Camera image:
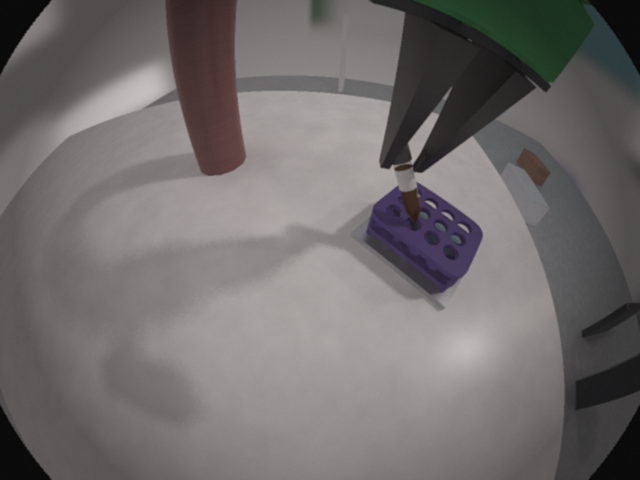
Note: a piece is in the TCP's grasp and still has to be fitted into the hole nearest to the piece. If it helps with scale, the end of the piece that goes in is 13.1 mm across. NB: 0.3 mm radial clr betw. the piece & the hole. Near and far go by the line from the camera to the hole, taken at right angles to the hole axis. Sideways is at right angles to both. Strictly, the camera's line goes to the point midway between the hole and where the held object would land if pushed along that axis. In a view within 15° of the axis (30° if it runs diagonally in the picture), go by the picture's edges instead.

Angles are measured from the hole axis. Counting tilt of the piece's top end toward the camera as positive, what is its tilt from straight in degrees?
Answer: -2°

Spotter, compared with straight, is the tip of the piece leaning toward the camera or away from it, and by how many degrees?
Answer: Toward the camera, 2°

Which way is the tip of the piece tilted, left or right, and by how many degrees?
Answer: Right, 32 degrees

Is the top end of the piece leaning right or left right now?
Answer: Left

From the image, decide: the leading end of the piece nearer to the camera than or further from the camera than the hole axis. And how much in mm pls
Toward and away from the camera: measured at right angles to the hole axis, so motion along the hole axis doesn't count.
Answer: nearer, 0.7 mm

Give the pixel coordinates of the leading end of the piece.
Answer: (415, 222)

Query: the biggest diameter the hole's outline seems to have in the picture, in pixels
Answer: 17 px

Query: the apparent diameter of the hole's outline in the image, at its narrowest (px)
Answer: 11 px

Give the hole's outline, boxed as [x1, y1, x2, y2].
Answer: [405, 217, 420, 230]

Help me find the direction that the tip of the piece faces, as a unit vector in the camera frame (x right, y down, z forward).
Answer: [0.38, 0.78, 0.49]

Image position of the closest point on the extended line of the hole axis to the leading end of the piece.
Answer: (414, 221)

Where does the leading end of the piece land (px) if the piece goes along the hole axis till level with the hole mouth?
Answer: (414, 224)

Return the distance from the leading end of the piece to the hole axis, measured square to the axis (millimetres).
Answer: 1.7 mm

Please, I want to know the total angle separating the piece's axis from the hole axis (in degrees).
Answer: 32°
